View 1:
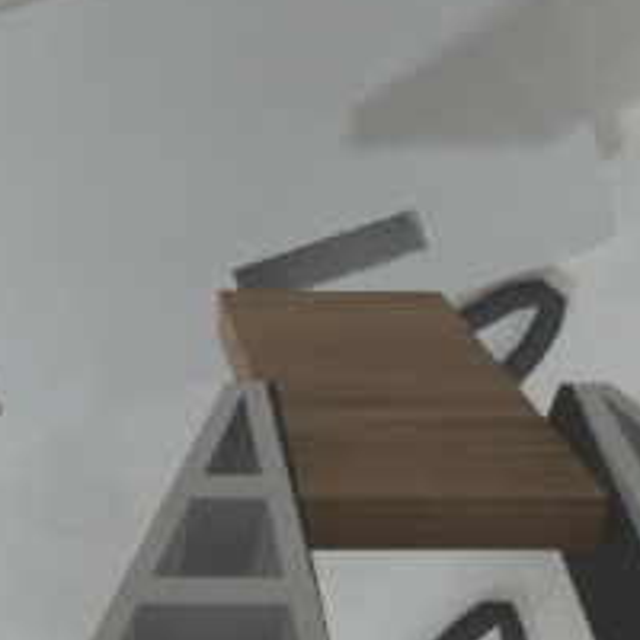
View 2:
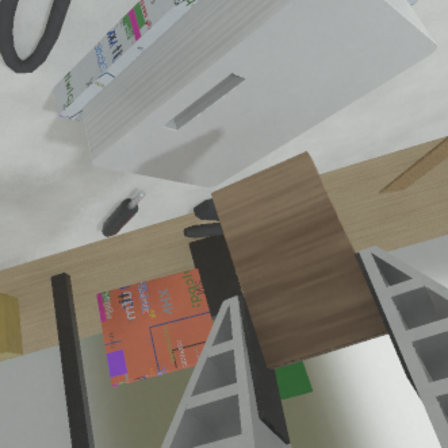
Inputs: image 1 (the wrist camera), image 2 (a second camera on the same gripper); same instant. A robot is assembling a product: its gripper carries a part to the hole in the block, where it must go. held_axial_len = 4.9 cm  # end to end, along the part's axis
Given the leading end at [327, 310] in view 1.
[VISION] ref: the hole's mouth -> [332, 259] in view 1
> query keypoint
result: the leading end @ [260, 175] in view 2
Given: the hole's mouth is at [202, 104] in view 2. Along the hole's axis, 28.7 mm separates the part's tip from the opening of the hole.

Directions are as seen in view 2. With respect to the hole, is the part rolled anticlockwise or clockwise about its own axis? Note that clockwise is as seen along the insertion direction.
clockwise
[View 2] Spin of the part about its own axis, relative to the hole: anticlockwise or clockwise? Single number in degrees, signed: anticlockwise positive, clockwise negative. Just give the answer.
-19
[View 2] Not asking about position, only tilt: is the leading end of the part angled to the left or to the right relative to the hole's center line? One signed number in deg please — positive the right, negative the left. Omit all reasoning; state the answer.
-1
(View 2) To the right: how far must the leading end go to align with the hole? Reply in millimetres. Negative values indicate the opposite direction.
-9
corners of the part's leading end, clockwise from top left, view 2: [210, 192], [306, 150], [311, 157], [218, 198]
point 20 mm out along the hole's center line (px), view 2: [221, 158]
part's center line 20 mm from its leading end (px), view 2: [285, 239]
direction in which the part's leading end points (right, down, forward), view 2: [-0.22, -0.81, 0.54]
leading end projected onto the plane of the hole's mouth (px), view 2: [231, 96]
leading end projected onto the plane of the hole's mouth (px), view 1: [279, 240]
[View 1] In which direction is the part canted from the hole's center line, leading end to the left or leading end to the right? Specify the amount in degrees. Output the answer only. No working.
1° right
